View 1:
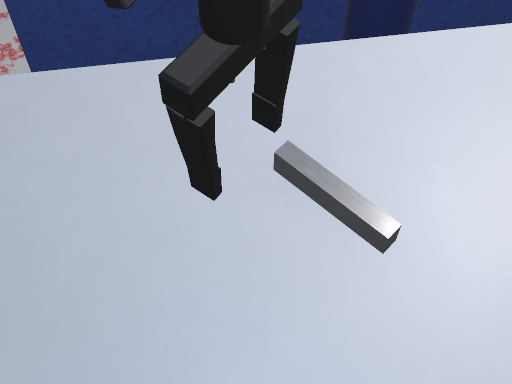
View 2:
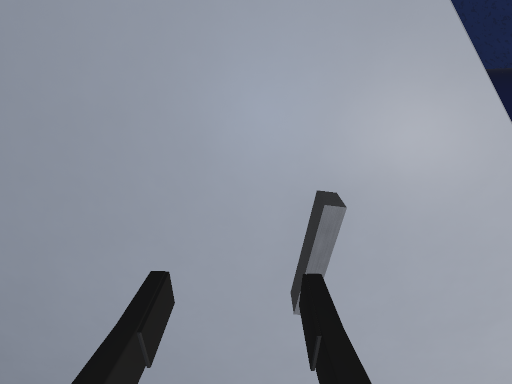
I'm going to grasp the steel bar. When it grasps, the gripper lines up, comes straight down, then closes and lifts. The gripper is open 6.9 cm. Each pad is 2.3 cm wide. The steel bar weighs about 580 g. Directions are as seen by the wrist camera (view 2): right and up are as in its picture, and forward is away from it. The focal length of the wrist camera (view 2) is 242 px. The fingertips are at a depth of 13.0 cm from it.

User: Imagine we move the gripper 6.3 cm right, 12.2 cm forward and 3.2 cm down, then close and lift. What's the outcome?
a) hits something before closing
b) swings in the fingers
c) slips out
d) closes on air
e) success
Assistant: e

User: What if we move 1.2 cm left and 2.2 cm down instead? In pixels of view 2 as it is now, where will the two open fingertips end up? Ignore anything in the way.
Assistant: [150, 328] and [277, 330]

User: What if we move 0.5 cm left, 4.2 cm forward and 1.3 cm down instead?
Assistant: [186, 281] and [282, 283]
